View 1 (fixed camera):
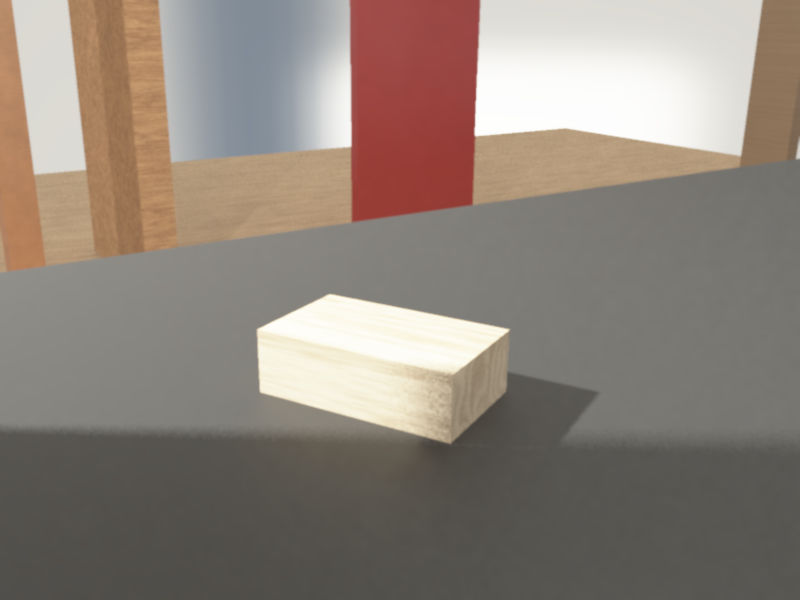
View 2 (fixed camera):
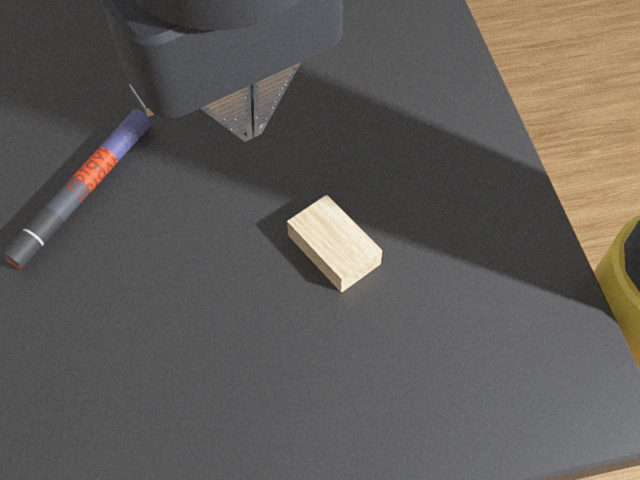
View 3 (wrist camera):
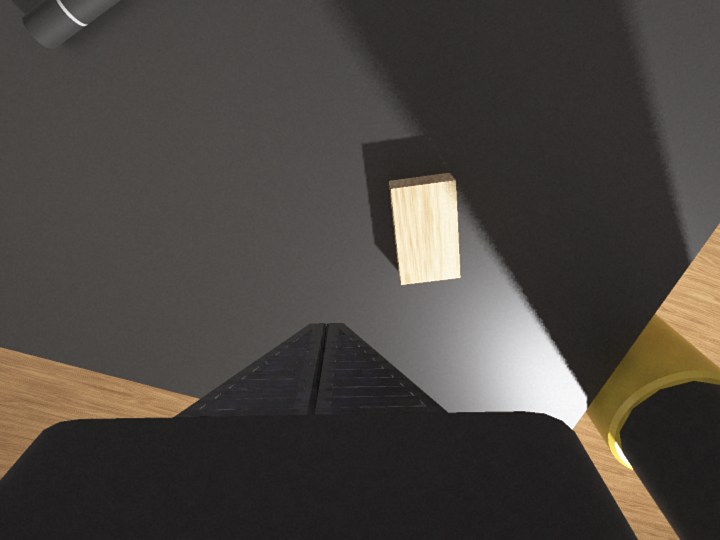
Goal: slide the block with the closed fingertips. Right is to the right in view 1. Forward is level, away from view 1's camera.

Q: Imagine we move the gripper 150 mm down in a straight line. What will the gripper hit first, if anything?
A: The table
